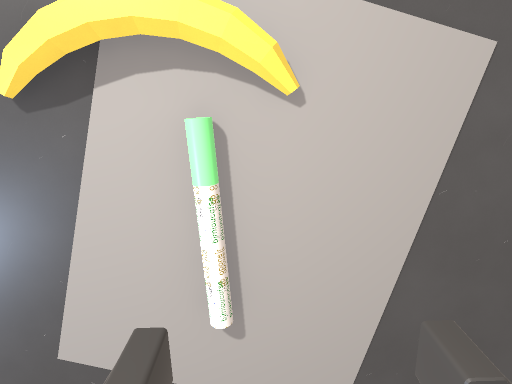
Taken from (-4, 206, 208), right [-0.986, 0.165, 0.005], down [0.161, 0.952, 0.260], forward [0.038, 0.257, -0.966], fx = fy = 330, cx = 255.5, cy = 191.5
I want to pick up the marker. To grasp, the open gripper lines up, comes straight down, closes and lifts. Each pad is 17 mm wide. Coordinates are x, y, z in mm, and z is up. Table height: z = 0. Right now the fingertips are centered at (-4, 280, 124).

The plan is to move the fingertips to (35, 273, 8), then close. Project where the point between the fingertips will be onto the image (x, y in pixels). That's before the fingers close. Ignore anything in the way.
(211, 220)

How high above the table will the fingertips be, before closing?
8 mm

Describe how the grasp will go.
It's held firmly, and lifts cleanly.
